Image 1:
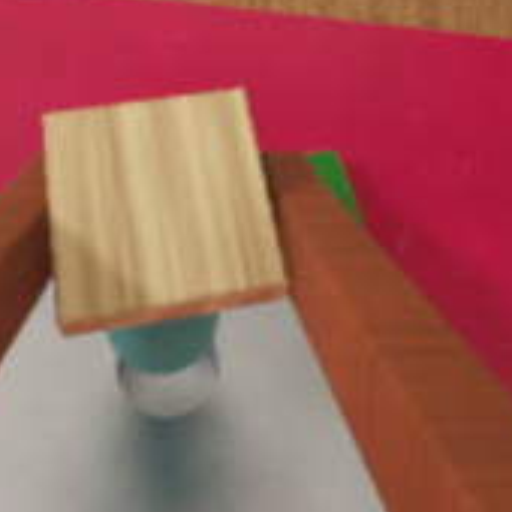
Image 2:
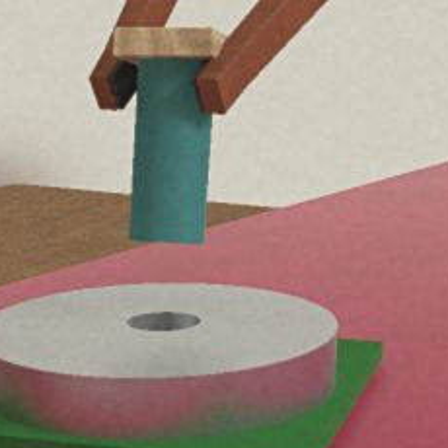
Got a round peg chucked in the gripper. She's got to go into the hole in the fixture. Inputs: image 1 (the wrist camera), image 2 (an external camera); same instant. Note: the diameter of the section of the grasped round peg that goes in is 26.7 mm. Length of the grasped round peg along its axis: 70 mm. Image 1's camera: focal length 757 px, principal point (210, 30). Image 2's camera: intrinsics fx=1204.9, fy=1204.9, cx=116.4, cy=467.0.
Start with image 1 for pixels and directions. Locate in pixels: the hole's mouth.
(168, 362)
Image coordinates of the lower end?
(161, 313)
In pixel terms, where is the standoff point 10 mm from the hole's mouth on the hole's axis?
(167, 344)
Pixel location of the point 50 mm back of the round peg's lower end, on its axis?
(159, 237)
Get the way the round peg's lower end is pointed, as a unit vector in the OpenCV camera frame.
[-0.05, 0.58, 0.82]
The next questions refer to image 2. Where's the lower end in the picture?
(166, 242)
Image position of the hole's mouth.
(163, 321)
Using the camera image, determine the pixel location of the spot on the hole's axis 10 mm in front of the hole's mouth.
(162, 294)
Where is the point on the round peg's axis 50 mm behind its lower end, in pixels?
(175, 95)
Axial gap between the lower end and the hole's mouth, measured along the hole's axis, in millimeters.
28.4 mm
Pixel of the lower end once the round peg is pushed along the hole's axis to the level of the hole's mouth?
(167, 321)
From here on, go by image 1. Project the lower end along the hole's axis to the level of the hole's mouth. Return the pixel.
(163, 365)
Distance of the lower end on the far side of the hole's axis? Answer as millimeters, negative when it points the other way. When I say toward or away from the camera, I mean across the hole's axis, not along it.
-0.8
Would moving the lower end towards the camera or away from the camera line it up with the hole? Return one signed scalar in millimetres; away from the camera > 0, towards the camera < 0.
0.8
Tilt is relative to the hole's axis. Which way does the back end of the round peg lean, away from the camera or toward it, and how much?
Toward the camera, 12 degrees.
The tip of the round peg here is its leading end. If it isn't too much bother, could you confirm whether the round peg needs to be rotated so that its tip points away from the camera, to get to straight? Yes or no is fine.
No
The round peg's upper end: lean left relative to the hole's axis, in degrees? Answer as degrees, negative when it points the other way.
0
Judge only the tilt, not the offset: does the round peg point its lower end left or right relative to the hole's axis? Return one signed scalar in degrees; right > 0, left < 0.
0
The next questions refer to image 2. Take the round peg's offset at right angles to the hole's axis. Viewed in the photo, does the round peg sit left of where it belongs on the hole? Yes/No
No
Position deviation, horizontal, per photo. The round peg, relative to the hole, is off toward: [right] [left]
Right
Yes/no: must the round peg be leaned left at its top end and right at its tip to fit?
yes
